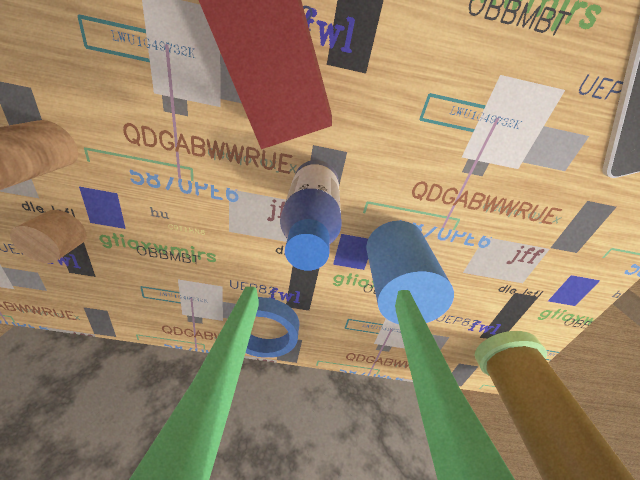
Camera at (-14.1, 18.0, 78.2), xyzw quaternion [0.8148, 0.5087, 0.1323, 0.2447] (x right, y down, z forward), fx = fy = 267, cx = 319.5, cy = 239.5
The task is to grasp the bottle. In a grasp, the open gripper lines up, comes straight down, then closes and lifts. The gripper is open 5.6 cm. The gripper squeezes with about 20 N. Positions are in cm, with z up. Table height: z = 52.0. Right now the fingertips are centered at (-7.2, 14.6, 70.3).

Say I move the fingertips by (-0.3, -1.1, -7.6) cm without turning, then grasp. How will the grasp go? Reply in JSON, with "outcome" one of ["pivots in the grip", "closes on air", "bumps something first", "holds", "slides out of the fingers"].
{"outcome": "slides out of the fingers"}
